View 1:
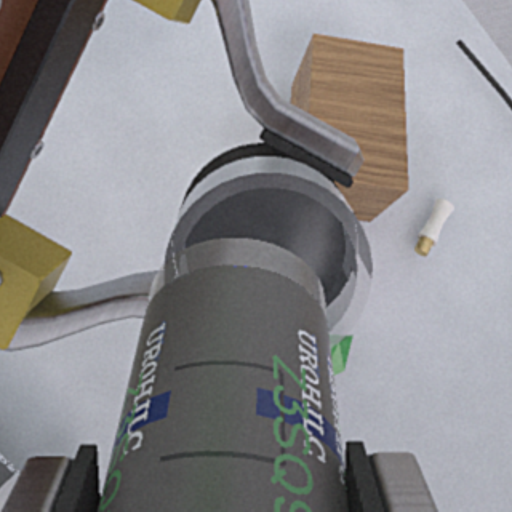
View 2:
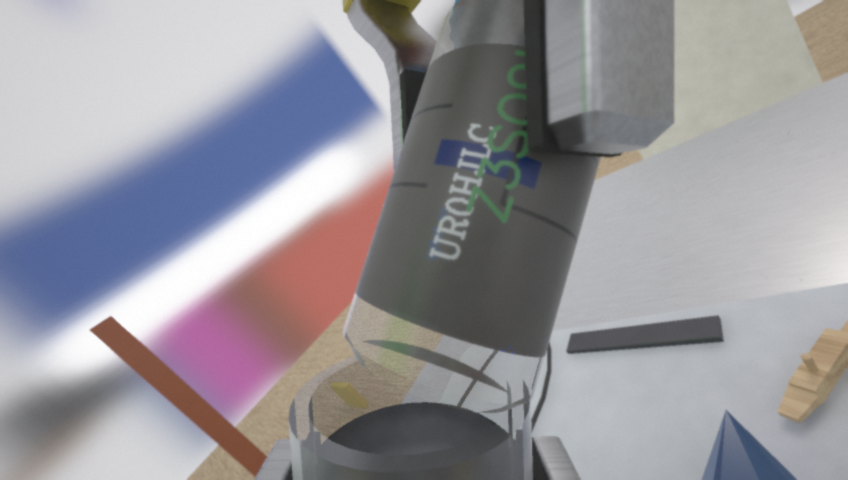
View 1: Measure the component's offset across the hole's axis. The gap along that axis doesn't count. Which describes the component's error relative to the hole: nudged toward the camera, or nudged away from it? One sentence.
It's nudged away from the camera.
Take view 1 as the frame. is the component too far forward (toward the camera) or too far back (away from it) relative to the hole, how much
too far back, 0.8 mm
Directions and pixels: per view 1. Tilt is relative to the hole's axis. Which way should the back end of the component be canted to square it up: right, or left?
It should be canted right.
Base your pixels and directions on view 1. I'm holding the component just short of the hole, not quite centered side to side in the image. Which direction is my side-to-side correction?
Rightward.
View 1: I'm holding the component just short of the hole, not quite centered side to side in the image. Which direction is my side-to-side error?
Leftward.
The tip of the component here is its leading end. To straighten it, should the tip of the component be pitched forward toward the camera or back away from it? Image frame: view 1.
The tip should be pitched back away from the camera.
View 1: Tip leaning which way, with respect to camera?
Toward the camera.
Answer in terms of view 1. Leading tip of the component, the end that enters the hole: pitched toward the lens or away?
Toward the lens
